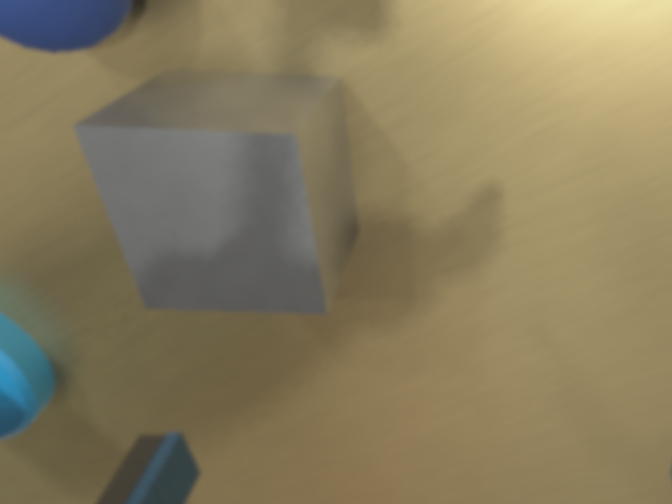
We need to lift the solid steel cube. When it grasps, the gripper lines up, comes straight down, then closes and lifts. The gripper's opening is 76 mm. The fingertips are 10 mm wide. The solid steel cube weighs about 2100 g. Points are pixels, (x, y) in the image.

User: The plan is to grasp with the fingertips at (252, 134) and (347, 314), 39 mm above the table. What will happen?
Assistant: A finger hits the solid steel cube on the way in.
